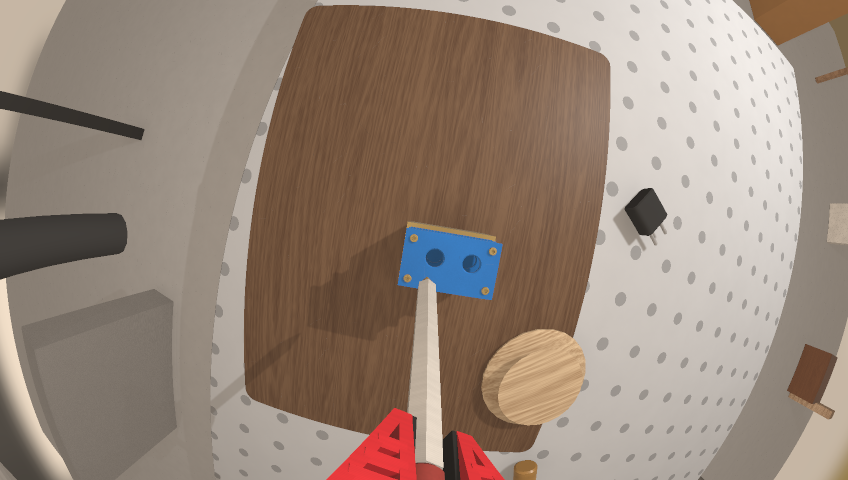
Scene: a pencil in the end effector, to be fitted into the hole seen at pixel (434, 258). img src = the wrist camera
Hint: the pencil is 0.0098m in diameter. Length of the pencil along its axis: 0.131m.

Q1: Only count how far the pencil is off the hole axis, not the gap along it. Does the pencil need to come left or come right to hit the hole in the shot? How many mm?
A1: Right, 4.3 mm
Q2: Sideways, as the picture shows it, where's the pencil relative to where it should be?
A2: Too far left
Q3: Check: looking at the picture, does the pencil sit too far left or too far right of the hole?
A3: Too far left
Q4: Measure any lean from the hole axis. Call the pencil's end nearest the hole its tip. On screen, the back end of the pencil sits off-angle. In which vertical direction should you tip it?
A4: Up
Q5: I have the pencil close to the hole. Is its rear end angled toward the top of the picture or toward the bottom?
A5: Bottom
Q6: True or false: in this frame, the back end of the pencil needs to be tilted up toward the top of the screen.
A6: True
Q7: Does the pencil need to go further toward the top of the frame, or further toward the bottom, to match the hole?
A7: Further toward the top
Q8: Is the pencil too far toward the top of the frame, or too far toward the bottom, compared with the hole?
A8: Too far toward the bottom
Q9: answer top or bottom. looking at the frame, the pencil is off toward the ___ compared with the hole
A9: bottom
